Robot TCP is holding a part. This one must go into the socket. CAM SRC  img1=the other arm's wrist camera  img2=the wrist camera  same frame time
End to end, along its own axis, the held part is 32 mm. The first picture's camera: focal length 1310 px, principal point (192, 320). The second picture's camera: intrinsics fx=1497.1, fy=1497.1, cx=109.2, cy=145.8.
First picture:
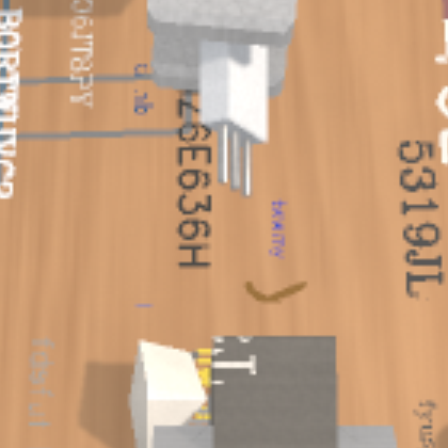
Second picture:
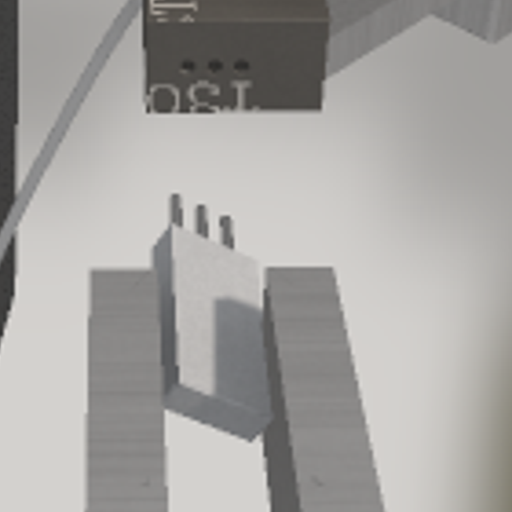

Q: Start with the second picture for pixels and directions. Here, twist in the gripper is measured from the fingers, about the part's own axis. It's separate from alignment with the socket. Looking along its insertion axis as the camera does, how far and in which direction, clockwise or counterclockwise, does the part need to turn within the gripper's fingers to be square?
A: It needs to turn 30° counterclockwise in the fingers.

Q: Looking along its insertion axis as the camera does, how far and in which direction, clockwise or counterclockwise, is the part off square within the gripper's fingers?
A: It's 30° clockwise off square in the fingers.

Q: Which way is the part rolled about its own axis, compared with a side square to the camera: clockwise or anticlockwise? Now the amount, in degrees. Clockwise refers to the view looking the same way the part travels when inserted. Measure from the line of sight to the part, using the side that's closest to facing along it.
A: 34 degrees clockwise

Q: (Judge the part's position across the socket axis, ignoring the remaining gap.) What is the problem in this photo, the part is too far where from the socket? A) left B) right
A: A

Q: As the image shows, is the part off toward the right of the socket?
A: No

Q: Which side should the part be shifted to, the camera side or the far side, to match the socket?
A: The camera side, 4 mm.

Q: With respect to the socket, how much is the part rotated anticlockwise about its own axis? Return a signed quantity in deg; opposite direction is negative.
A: -30

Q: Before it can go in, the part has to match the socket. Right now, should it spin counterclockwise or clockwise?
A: counterclockwise
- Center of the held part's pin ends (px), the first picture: (234, 188)
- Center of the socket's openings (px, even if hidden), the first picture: (268, 355)
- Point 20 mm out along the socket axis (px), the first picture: (266, 207)
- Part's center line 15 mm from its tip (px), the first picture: (234, 84)
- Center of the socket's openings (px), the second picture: (214, 67)
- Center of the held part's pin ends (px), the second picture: (200, 208)
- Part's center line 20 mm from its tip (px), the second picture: (209, 327)
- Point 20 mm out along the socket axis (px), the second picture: (224, 162)
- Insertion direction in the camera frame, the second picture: [0.00, -0.61, 0.79]
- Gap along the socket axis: 24 mm
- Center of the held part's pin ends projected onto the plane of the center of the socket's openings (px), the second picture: (191, 93)
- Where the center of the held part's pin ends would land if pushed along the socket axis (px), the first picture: (235, 358)
